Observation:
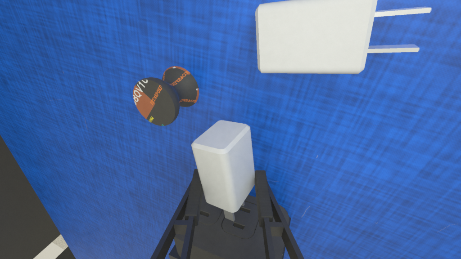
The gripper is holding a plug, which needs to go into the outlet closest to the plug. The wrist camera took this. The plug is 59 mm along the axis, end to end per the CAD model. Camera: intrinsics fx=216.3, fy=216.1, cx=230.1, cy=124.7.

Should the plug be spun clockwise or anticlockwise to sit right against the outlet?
anticlockwise
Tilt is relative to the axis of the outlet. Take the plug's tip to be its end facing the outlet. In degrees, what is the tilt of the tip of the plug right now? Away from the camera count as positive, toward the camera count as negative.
-2.5°
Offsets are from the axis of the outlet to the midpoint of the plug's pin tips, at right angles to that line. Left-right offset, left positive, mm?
4 mm
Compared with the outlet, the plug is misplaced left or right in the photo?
Left
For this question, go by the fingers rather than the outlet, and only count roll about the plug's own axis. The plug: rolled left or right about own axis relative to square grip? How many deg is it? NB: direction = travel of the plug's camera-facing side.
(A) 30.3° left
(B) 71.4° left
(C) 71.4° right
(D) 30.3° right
A
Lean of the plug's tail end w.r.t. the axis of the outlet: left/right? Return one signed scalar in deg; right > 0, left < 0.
-6.4
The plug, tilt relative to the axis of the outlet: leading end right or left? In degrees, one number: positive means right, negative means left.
+6.4
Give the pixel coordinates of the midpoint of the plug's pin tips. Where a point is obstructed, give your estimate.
(235,211)
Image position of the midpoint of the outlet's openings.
(241,217)
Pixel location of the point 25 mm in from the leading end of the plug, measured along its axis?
(230,182)
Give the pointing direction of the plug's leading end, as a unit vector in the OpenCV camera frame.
[0.13, 0.87, 0.47]
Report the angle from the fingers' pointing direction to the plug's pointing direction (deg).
93.5
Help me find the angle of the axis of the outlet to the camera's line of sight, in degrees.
35.6
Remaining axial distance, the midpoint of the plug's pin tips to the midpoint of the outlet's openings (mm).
7 mm
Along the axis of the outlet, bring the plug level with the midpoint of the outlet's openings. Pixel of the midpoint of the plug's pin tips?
(235,218)
